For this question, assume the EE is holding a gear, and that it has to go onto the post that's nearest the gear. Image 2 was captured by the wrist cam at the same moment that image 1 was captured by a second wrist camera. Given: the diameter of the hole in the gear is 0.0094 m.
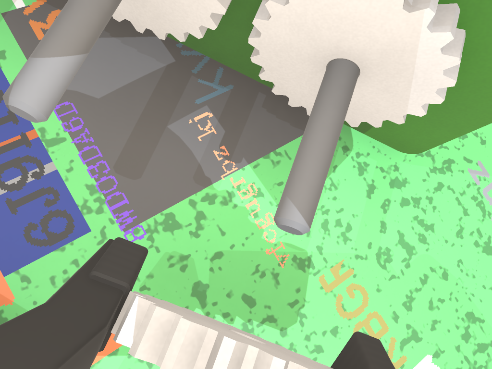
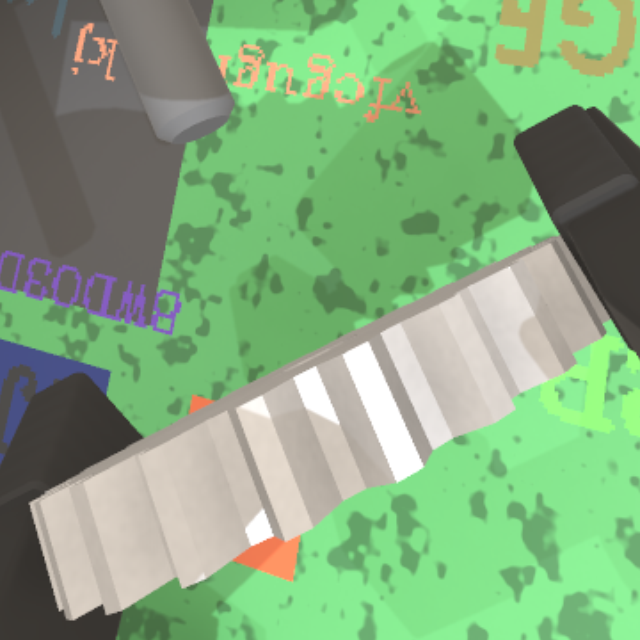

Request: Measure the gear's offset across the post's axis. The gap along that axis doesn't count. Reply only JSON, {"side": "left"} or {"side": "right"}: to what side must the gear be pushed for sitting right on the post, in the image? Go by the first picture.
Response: {"side": "right"}
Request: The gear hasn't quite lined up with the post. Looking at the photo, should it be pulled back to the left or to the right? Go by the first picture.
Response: It should be pulled back to the right.
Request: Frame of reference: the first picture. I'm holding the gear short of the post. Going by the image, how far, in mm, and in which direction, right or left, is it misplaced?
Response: 1.2 mm, left
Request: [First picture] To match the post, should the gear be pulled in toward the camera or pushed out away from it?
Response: Pulled in
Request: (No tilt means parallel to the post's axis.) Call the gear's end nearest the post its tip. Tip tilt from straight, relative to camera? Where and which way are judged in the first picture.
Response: 1.9° away from the camera.
